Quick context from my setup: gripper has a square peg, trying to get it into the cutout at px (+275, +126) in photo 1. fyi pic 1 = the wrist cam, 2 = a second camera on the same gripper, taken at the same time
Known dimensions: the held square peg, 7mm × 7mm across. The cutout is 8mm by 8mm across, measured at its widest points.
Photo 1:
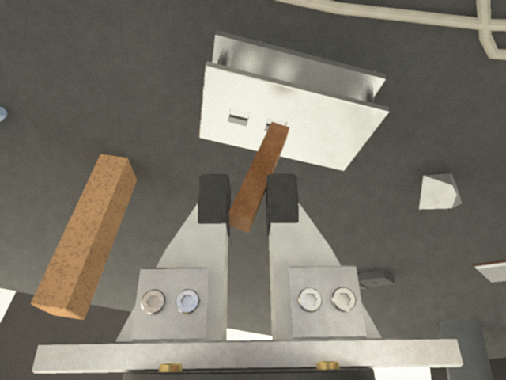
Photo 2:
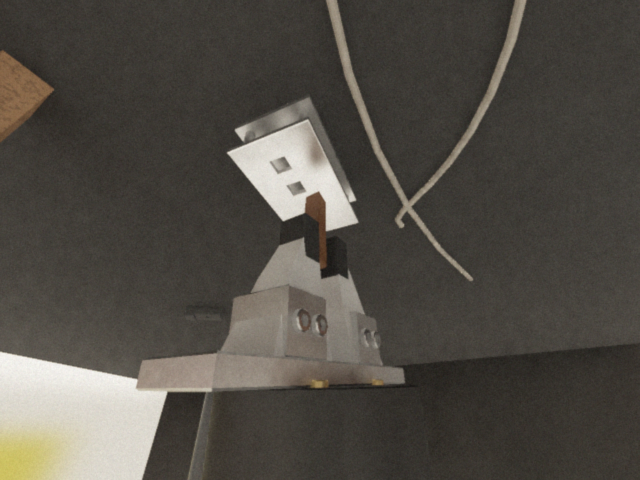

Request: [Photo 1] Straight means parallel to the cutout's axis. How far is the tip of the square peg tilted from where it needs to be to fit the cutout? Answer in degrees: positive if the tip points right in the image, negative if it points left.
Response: +11°

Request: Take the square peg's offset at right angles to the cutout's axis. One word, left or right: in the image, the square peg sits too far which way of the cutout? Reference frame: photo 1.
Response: right

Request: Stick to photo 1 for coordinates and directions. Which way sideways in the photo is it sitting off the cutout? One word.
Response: right

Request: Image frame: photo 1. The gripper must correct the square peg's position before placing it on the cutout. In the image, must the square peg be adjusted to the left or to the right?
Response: To the left

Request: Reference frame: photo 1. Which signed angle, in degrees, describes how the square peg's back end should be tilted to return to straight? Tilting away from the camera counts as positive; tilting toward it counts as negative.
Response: +6°

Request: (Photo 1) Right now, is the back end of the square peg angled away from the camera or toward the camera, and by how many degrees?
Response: Toward the camera, 6 degrees

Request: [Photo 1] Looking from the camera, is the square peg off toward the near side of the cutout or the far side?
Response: Near side

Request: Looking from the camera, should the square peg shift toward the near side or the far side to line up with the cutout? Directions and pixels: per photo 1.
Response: Far side
